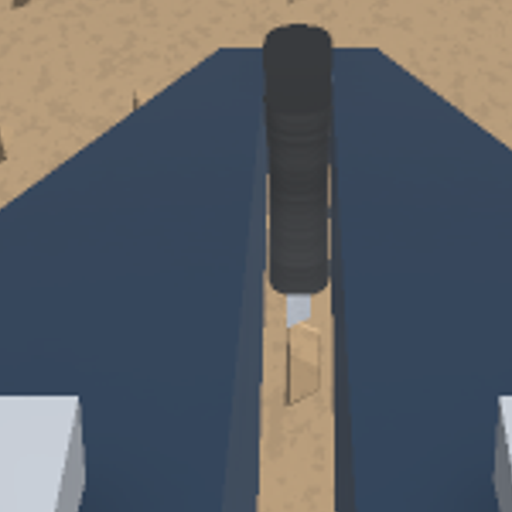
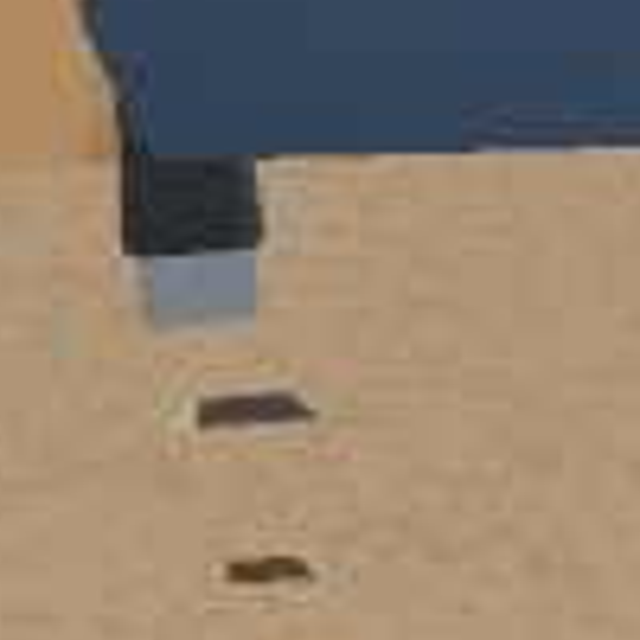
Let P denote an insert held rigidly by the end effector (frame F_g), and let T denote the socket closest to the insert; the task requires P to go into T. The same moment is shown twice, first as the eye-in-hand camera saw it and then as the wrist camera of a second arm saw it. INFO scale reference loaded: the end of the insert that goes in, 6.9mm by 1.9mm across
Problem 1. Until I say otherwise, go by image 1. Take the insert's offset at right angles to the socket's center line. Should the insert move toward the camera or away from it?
toward

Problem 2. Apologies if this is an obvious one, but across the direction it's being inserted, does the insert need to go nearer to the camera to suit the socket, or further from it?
nearer

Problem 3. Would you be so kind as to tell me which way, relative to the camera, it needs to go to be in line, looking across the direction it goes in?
Toward the camera

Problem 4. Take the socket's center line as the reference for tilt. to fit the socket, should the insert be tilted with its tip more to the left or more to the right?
right

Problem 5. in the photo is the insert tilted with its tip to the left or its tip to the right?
left
